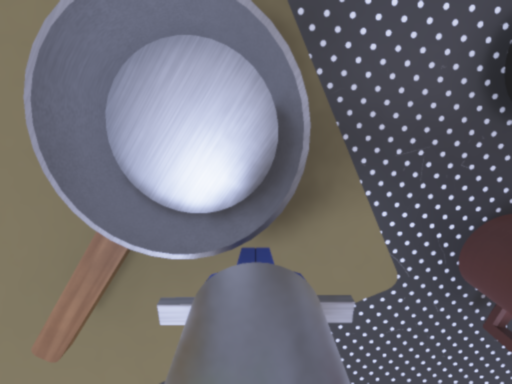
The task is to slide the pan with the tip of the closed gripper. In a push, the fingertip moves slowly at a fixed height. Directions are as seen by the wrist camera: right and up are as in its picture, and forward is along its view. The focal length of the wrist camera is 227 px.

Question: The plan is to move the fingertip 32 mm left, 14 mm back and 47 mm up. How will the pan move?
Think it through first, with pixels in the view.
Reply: The push goes from (255, 257) to (204, 189).
In the view, it goes mostly up.
The center of mass is at (181, 144). Projected to the push's height, it's at (168, 148).
The push's line passes through the center of mass.
Pushing up, through the center of mass, slides it with almost no turn.
Answer: It slides along with almost no turn.
